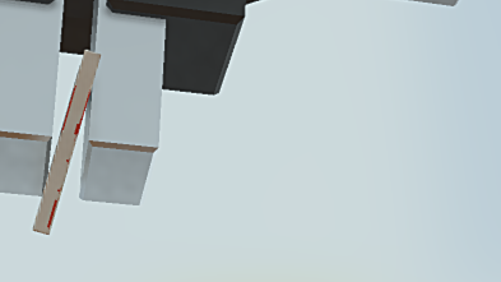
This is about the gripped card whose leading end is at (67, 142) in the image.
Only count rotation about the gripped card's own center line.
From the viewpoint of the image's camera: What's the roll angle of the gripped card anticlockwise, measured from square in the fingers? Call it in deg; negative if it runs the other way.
-11
